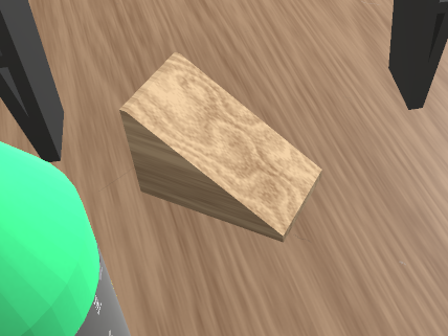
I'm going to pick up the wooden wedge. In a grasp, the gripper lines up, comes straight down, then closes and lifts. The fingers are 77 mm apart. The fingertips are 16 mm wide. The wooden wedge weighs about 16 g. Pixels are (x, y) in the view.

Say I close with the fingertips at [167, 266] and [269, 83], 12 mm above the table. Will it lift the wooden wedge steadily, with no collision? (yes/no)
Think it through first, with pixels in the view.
Way in: clear.
The fingers overlap it by 13 mm from their tips.
Width at the pads: 29 mm
Once gripped, the pads press on it head-on.
Weight: about 16 g
Center of mass: [209, 150], 6 mm horizontally from the middle of where it's gripped
The pads can hold that.
Answer: yes
